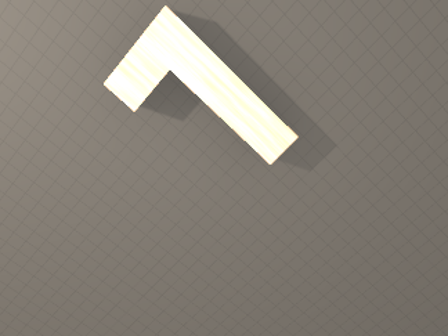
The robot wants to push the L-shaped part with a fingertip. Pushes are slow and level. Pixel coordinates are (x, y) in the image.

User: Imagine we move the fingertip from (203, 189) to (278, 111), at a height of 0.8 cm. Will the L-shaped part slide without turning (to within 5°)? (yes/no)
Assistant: no
